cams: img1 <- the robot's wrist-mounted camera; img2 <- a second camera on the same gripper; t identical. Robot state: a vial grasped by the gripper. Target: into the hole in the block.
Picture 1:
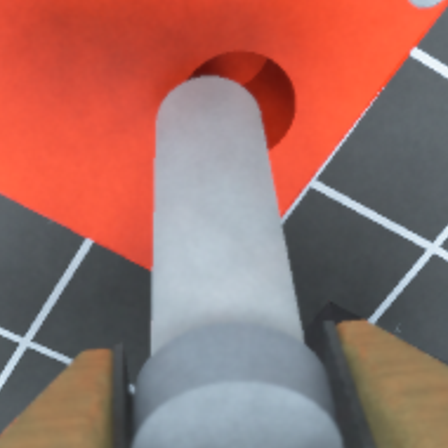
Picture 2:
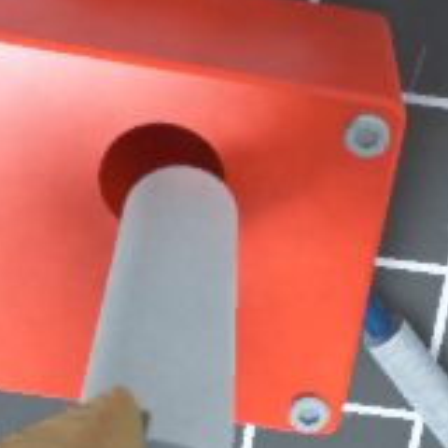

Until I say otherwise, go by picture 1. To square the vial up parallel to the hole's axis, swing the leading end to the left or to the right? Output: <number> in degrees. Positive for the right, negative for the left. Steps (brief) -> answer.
Leading end at (208, 122)
50 mm back along its center line: (224, 321)
If it were straight, that would be at (241, 302)
The difference has a component of 20.2 px to the left
At about 9.01 px/mm, that's 20.2 / 9.01 = 2.2 mm
Its tail end leans asin(2.2 / 50) = 3° that way, so its leading end points to the right
Answer: -3

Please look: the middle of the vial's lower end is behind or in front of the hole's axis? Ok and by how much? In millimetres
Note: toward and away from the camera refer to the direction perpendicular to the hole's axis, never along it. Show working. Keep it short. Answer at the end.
Picture 1: leading end at (208, 122), hole at (237, 107)
Picture 2: leading end at (181, 214), hole at (162, 181)
Let g be the gap along the axis, d the offset away from picture 1's camera, and s the offset to the right in picture 1
s ≈ -4.9 mm
In picture 1 it looks 1.0 mm out along the axis: 0.39 g + 0.92 d + 0.04 s = 1.0
In picture 2 it looks 3.9 mm out along the axis: 0.44 g - 0.73 d - 0.53 s = 3.9
Solving: g = 3.0 mm, d = 0.0 mm
Answer: 0.0 mm

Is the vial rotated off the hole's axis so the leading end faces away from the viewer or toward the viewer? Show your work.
If it were straight, the vial would be seen about 24° from end-on
It's seen about 26° from end-on
Its tail end leans 26 - 24 = 2° away from the viewer, so its leading end points toward the viewer
Answer: toward

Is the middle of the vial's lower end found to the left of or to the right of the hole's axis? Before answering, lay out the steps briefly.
Leading end at (208, 122), hole at (237, 107)
Gap along the axis ≈ 3.0 mm
Pushed straight in, it lands at (207, 115)
Its miss has a component of 31.3 px to the left
Scale that way ≈ 6.33 px/mm
Offset = 31.3 / 6.33 = 4.9 mm
Answer: left
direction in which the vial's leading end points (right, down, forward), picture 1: [0.01, -0.56, 0.83]
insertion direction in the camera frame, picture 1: [-0.03, -0.51, 0.86]
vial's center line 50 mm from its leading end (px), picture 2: (153, 437)
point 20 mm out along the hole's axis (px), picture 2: (141, 246)
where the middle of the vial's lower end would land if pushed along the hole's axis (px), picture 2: (183, 205)

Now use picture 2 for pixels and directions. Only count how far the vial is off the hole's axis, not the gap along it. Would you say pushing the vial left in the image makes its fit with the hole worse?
No

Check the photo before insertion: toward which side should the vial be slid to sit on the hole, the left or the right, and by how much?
The left, 4.0 mm
